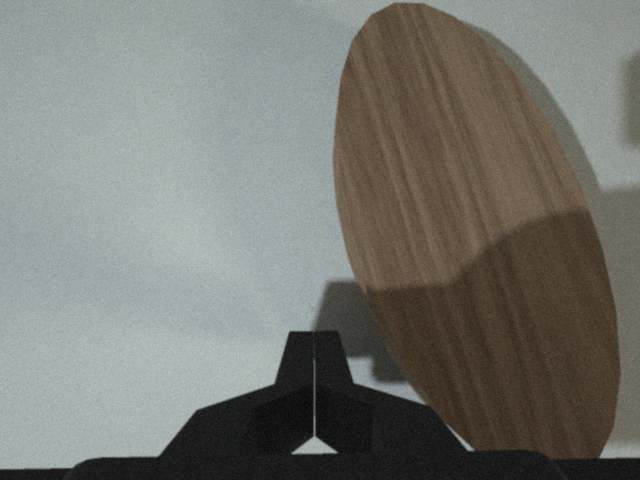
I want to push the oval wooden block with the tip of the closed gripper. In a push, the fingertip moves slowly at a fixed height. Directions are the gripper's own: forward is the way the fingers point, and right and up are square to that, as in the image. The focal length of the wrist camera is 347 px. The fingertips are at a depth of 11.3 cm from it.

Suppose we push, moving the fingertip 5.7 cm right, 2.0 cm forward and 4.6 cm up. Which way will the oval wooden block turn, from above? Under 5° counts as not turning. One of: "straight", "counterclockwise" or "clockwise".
straight

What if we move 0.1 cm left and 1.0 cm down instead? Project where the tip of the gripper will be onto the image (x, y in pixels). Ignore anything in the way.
(310, 380)

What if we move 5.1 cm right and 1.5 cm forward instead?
(449, 328)

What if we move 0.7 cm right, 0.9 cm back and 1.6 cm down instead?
(337, 413)

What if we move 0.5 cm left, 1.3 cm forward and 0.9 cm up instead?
(298, 312)

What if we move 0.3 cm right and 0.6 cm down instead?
(324, 369)
